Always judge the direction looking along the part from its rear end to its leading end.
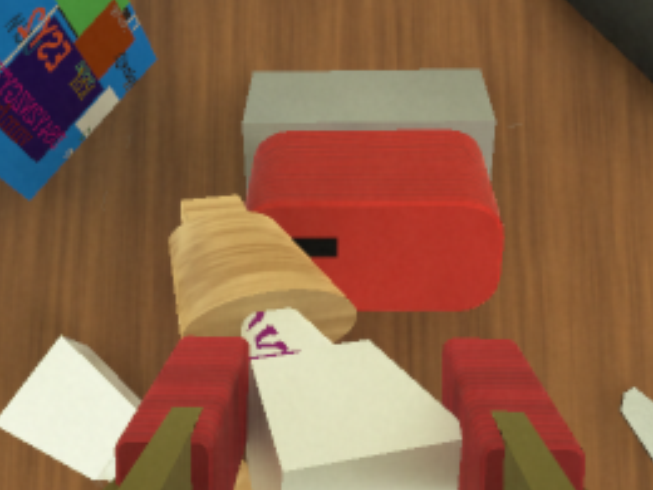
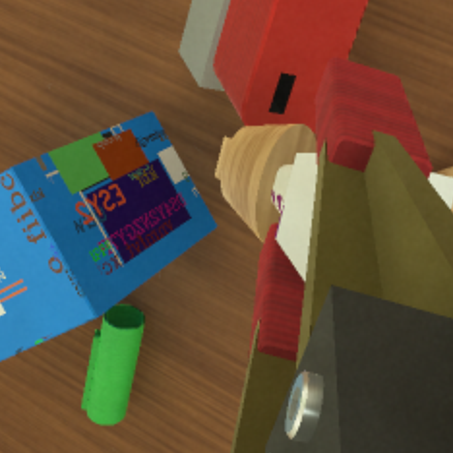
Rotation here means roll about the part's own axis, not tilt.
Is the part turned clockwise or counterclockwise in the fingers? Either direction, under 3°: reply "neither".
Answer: clockwise

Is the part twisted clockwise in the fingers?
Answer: yes

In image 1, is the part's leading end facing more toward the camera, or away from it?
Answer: away
